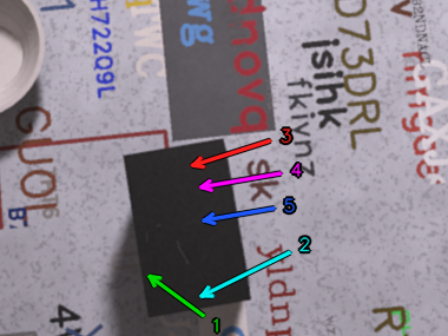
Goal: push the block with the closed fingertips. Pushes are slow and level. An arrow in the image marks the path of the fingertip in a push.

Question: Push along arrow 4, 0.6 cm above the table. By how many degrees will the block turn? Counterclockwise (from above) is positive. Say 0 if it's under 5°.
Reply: 19
